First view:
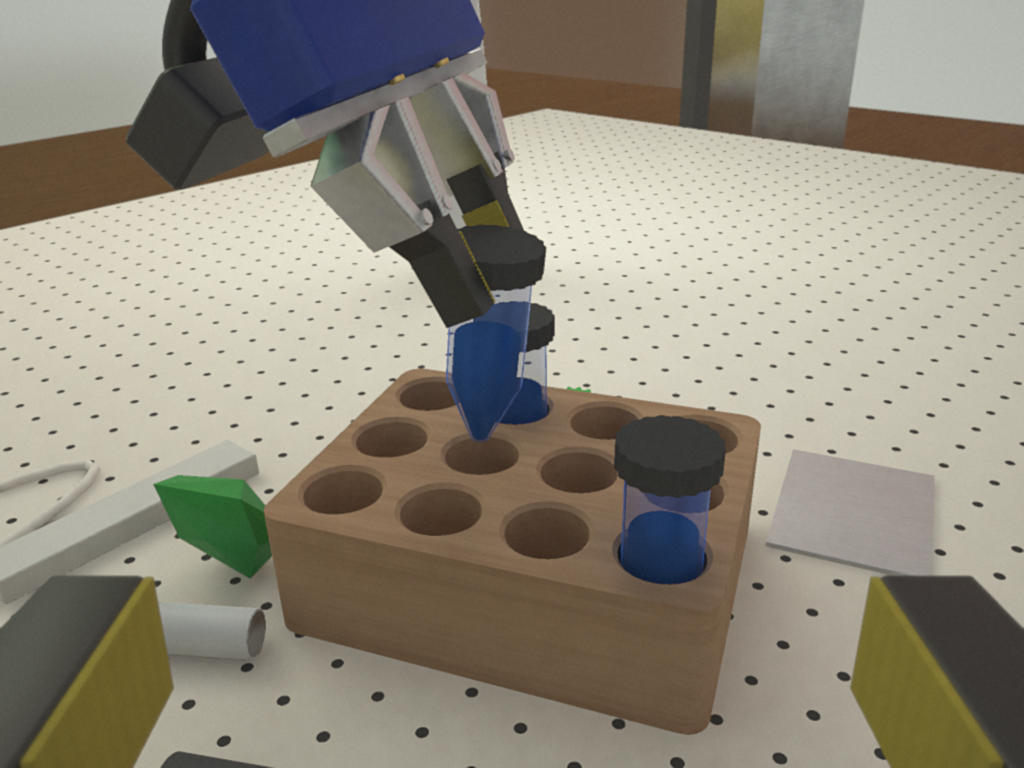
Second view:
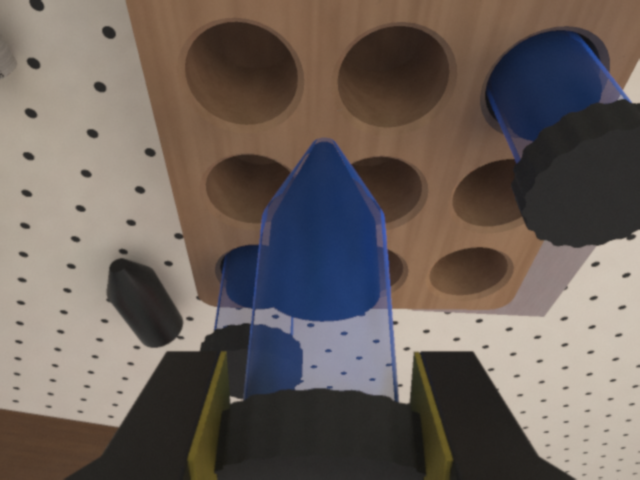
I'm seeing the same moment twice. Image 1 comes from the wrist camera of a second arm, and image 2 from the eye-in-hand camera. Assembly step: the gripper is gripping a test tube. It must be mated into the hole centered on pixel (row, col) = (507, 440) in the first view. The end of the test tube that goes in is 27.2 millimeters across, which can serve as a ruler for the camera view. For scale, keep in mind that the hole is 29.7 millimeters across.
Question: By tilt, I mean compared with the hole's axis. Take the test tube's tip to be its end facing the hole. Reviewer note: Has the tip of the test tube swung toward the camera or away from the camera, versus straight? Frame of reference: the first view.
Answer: The tip has swung 4° away from the camera.
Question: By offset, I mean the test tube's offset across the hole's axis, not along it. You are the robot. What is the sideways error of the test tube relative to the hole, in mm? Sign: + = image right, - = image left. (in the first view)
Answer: +15.6 mm
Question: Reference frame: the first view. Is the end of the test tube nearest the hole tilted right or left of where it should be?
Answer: left
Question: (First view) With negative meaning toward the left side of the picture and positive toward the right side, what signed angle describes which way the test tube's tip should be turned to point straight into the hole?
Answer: +6°
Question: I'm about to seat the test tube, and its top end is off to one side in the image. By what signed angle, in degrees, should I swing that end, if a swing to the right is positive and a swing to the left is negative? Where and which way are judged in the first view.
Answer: -6°
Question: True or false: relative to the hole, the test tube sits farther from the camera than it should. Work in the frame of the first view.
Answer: True
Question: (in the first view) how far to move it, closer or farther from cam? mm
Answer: closer, 16.7 mm
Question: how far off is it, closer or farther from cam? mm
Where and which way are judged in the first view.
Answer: farther, 16.7 mm
